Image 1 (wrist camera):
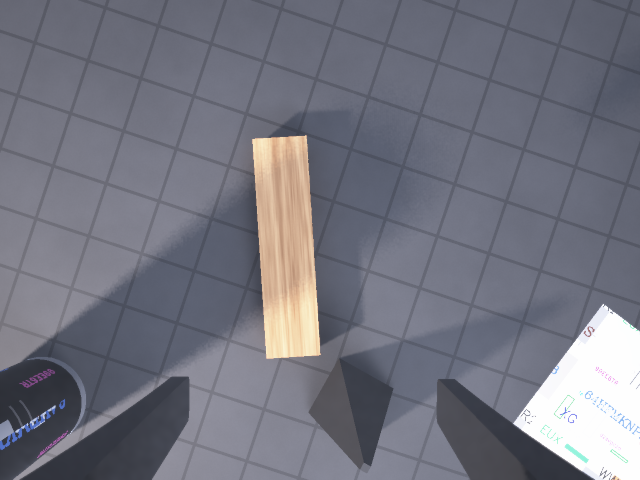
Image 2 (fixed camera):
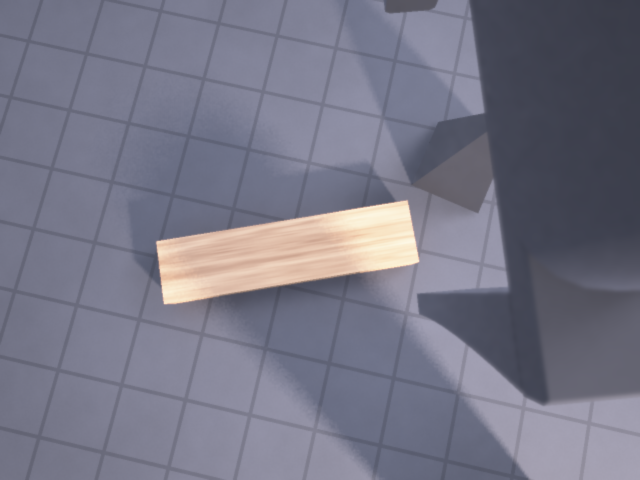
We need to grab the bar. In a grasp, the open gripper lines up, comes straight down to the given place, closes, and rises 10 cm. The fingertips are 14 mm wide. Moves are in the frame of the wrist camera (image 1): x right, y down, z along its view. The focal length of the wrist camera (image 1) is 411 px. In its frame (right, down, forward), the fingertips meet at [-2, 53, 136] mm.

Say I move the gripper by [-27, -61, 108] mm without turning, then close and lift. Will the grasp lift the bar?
Yes.

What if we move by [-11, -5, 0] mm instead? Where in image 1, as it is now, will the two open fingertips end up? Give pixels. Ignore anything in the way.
[156, 381] and [404, 384]

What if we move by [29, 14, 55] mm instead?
[289, 382] and [466, 383]
